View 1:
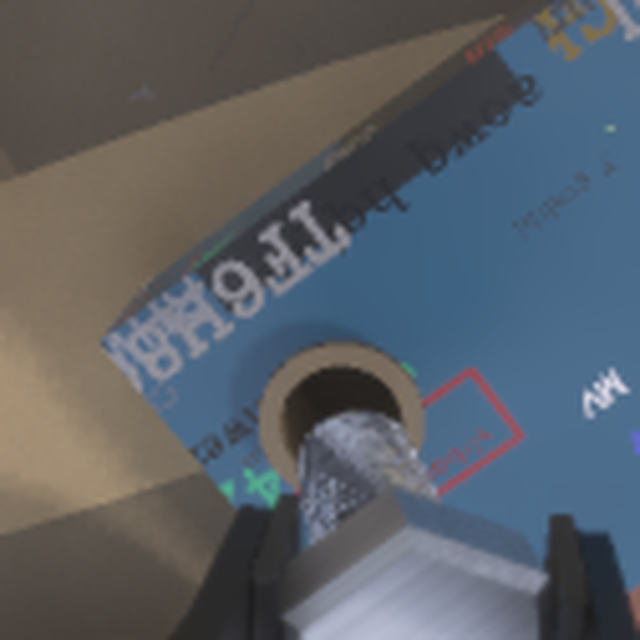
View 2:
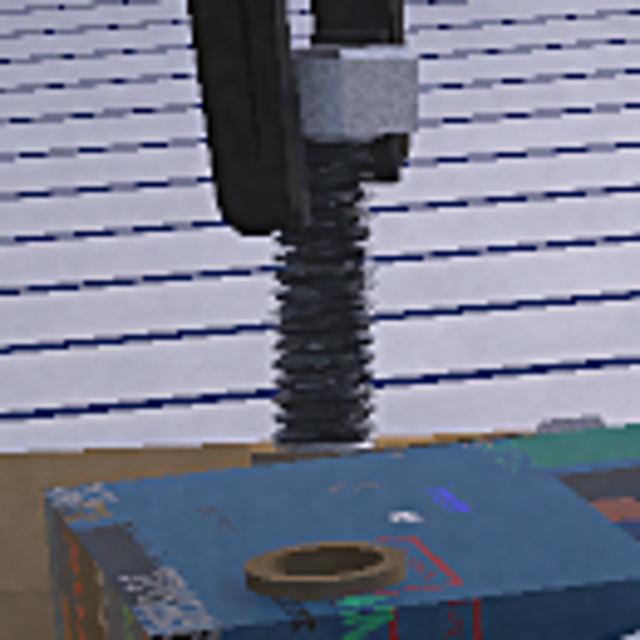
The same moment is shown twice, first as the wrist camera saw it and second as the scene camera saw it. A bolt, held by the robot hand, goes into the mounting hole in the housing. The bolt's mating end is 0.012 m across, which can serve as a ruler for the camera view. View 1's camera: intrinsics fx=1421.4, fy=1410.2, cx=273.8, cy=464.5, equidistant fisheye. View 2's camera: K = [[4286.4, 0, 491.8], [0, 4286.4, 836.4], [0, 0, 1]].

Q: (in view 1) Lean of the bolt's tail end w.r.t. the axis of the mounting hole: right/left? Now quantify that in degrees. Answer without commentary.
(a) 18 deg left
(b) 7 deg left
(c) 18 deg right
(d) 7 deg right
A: d

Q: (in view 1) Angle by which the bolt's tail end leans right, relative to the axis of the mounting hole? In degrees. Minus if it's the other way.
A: 7

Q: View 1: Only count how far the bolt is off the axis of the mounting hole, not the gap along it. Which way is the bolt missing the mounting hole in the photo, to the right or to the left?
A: It's missing it to the right.

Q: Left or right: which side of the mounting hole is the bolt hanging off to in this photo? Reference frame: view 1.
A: right
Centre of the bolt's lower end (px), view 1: (356, 465)
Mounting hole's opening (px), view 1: (341, 424)
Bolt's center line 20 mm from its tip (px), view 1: (383, 544)
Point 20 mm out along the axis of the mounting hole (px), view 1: (336, 491)
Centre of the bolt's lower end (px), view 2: (324, 447)
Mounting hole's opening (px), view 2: (324, 561)
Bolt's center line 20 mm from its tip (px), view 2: (323, 263)
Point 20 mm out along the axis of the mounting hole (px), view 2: (311, 382)
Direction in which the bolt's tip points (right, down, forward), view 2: [0.00, 0.98, 0.19]
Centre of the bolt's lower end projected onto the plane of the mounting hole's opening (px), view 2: (332, 557)
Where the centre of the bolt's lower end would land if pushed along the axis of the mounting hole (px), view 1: (357, 426)
